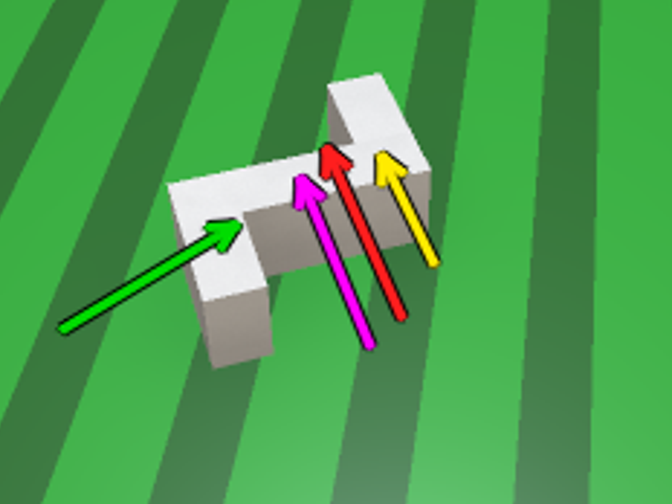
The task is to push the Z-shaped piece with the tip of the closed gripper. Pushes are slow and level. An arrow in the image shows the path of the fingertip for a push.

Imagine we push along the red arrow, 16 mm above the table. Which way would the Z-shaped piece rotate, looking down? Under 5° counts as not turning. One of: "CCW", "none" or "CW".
CCW
